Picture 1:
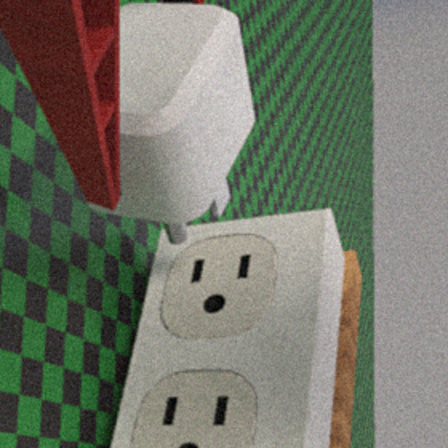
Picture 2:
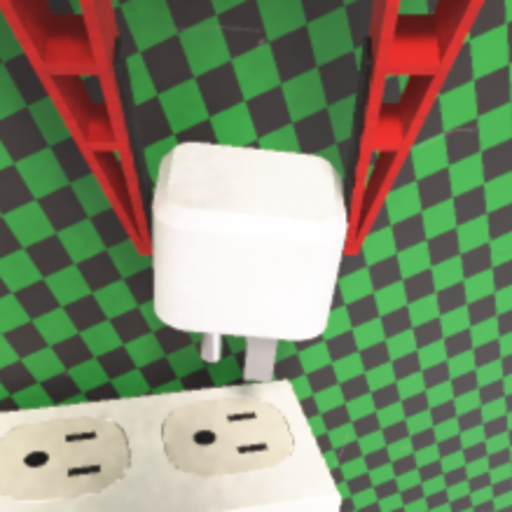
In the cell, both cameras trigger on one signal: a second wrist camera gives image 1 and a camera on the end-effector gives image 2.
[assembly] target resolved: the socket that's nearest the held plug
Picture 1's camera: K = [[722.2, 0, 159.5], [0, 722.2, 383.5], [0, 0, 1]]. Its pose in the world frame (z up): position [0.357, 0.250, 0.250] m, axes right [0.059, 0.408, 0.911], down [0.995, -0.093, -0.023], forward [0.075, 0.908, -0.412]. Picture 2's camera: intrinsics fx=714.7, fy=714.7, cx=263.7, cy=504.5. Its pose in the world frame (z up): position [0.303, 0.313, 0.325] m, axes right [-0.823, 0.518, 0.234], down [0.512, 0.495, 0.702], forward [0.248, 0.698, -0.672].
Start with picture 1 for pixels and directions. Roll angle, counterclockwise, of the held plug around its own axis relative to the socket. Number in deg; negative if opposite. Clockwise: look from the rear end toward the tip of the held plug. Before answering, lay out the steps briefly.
Across its tip, its midline runs from (162, 215) to (216, 224)
Matched to the socket, that would run from (159, 220) to (218, 218)
So it's rolled about 14° clockwise
So: -14
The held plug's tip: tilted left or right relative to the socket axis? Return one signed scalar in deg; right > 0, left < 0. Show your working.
Tip at (188, 219)
30 mm back along its center line: (156, 113)
If it were straight, that would be at (137, 120)
The difference has a component of 19.8 px right
At about 5.08 px/mm, that's 19.8 / 5.08 = 3.9 mm
Its rear end leans asin(3.9 / 30) = 7° that way, so its tip points left
So: -7
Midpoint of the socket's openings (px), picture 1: (217, 284)
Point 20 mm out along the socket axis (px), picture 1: (191, 234)
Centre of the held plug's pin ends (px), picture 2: (235, 358)
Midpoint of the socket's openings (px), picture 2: (227, 434)
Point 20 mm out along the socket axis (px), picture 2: (227, 369)
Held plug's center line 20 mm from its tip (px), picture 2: (242, 286)
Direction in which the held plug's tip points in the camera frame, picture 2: [-0.10, 0.61, 0.79]
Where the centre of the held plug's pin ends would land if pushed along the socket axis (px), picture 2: (235, 433)
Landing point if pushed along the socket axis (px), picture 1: (218, 278)
